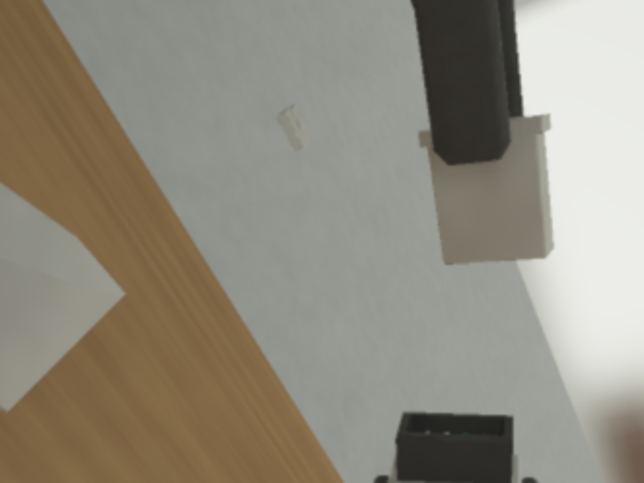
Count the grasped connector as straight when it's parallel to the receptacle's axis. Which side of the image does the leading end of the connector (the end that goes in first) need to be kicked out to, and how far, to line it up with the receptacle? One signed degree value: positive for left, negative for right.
8°
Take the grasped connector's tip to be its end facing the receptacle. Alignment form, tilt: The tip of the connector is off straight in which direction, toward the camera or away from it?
The tip is off straight by 4° toward the camera.
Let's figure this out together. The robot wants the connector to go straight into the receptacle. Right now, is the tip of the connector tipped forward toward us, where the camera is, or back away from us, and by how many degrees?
Forward toward us, 4 degrees.
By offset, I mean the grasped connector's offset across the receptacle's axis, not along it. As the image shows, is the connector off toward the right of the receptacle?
Yes
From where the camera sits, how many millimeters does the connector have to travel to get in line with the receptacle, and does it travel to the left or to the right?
5.9 mm, to the left
